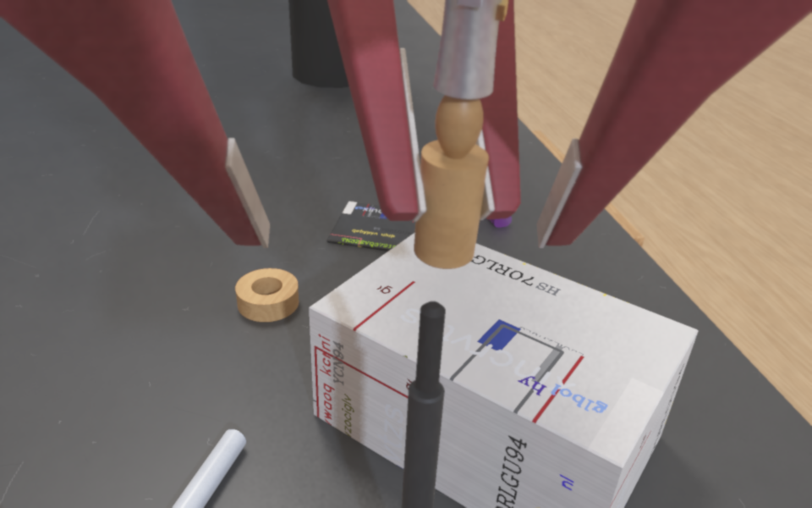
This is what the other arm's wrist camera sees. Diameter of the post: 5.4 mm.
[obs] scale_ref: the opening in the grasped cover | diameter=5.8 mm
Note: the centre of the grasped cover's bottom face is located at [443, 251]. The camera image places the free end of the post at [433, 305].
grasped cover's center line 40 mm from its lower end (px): [465, 63]
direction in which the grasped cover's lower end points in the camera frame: [-0.06, 0.81, 0.58]
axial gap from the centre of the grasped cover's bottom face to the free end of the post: 9.9 mm
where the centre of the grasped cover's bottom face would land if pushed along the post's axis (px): [440, 290]
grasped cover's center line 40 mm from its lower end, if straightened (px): [460, 59]

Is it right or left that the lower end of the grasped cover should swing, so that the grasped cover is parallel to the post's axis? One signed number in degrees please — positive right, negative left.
+1

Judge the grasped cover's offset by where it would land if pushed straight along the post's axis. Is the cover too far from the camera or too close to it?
Too far from the camera, by 5.3 mm.

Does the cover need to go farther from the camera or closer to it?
Closer to the camera, by 5.3 mm.

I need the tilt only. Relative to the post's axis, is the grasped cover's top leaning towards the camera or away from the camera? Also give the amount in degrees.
towards, 3°
